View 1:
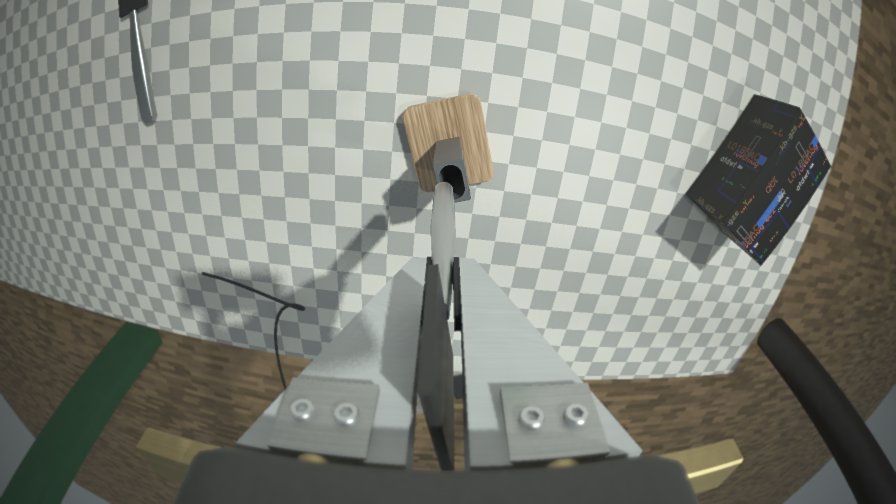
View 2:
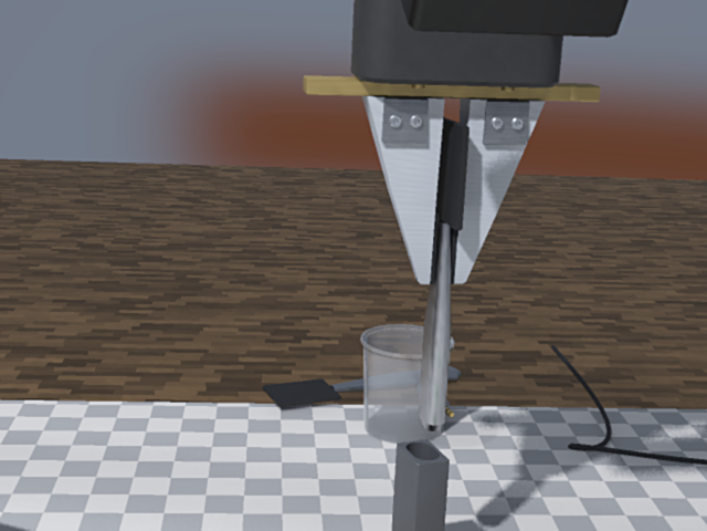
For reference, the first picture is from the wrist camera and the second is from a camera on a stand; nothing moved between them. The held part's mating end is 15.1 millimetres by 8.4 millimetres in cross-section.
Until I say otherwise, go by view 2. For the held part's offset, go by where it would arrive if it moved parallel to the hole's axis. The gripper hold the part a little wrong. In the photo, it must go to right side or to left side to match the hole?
Left side
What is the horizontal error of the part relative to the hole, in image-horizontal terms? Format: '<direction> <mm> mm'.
right 3 mm
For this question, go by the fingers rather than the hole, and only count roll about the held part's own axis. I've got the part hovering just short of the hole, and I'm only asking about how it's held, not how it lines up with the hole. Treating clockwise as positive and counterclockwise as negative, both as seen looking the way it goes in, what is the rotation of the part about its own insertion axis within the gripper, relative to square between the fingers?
-8°
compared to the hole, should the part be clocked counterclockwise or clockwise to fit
counterclockwise
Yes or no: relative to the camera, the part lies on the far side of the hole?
Yes
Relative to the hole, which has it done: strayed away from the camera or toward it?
away
